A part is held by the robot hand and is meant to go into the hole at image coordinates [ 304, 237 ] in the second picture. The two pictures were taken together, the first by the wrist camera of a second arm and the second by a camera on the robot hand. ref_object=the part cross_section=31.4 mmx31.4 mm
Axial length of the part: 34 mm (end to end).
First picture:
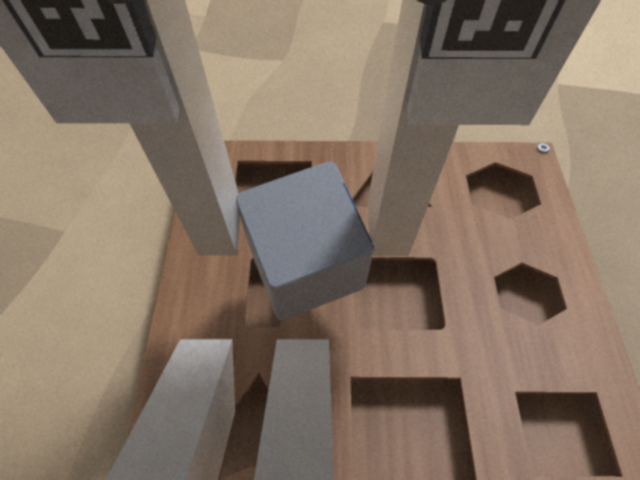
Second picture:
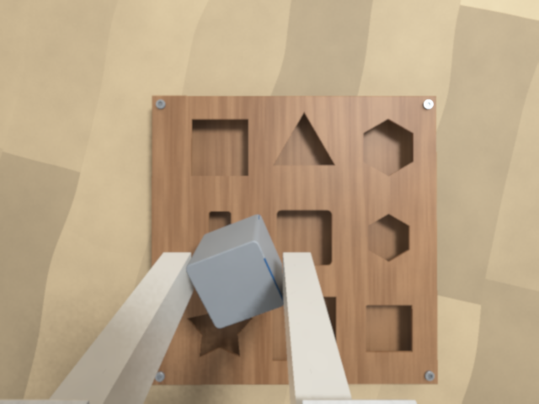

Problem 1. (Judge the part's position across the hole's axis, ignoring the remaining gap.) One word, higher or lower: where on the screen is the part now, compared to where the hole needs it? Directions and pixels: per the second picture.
lower
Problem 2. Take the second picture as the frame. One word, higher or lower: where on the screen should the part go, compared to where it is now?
higher
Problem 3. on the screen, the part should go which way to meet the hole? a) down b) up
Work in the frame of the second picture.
b
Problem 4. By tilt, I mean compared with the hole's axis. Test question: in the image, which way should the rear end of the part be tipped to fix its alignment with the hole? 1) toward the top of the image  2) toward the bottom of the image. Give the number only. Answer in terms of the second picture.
1
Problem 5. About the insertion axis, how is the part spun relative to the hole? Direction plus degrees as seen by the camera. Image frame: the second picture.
CCW 22.1°
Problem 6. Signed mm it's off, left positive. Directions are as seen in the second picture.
33.5 mm
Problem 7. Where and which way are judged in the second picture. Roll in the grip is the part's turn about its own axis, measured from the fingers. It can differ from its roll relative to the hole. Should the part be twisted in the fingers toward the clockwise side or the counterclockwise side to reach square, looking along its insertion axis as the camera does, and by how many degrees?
the clockwise side, 22.1 degrees
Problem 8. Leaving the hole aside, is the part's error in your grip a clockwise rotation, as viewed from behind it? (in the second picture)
No
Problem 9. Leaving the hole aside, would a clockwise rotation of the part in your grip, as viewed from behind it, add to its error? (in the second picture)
No
